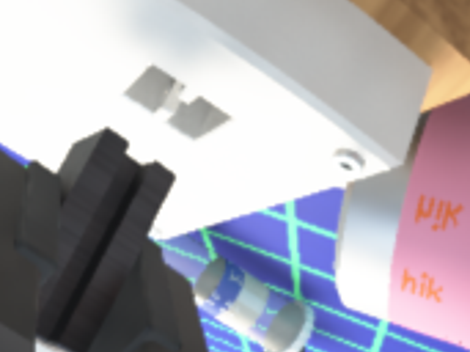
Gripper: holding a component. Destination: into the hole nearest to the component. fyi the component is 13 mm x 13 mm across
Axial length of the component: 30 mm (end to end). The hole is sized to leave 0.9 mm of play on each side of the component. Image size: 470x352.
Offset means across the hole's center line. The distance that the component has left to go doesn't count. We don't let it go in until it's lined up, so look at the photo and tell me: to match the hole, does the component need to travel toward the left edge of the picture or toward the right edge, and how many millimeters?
Toward the right edge, 3.2 mm
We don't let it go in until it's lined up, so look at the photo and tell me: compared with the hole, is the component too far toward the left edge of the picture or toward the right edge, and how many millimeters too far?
Toward the left edge, 3.2 mm
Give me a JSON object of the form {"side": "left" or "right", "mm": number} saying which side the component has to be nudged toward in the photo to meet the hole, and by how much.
{"side": "right", "mm": 3.2}
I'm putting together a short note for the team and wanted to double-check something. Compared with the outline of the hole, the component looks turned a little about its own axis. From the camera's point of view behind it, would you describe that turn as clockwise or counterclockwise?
Clockwise
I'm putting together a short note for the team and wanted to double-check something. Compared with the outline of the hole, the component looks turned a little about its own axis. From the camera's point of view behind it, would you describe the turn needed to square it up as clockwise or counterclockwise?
Counterclockwise
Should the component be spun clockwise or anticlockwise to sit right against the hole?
anticlockwise
